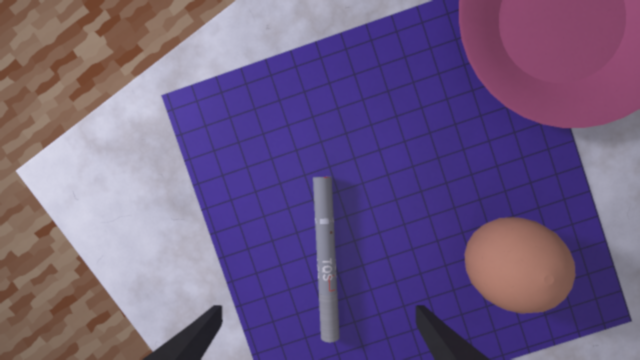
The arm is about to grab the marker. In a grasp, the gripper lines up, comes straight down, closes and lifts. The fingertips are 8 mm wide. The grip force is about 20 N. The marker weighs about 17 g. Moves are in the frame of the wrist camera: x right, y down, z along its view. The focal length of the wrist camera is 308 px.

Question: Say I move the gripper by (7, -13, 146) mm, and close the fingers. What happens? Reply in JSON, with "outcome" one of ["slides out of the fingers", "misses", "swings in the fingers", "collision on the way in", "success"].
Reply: {"outcome": "success"}

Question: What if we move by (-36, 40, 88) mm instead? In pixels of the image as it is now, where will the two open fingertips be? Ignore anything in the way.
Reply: (211, 316) and (322, 316)

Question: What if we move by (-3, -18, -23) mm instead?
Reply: (190, 289) and (428, 289)

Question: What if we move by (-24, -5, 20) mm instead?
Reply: (184, 283) and (349, 283)

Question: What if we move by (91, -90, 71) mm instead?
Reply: (403, 120) and (526, 119)

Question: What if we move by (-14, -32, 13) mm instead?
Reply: (200, 227) and (374, 226)
